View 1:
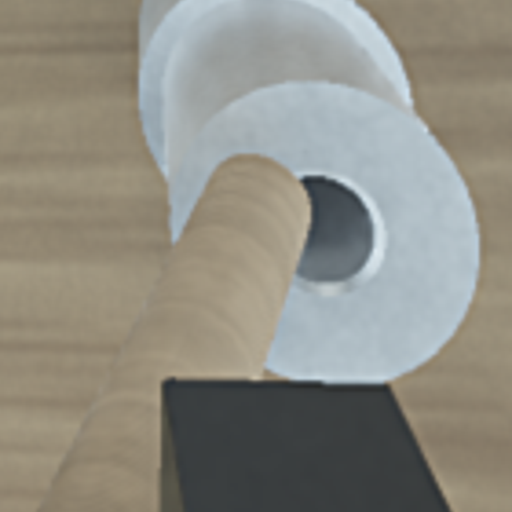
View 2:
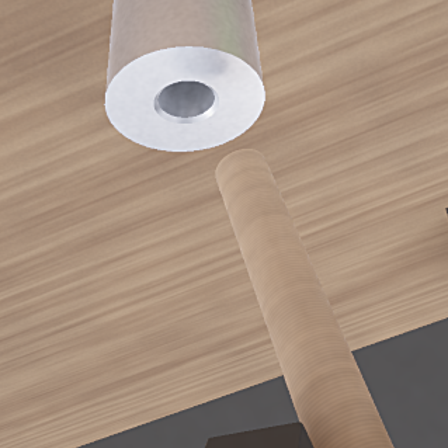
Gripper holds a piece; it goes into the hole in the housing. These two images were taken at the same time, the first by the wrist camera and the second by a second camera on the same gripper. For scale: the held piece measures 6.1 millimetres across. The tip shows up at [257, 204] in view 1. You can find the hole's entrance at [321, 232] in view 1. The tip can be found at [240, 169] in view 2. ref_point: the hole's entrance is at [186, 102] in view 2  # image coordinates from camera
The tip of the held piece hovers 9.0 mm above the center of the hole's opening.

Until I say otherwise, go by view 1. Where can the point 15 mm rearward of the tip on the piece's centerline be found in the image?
[208, 323]
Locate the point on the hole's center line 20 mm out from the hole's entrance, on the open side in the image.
[372, 366]
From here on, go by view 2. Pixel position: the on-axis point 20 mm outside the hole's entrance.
[191, 251]
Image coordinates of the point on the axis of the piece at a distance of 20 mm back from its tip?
[297, 311]
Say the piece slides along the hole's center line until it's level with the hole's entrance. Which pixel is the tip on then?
[235, 110]
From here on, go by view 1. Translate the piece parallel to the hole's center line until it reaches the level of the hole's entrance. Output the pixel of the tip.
[245, 160]
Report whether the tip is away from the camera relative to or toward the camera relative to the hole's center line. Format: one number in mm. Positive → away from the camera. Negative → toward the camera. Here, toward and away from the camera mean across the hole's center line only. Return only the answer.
-5
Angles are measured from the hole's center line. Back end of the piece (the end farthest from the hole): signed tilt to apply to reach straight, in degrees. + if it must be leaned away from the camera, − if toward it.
-2°
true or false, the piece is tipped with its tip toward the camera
true
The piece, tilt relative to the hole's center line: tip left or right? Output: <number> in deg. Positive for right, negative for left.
15
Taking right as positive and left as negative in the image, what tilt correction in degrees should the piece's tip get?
-15°
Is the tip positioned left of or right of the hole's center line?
left
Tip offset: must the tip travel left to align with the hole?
no
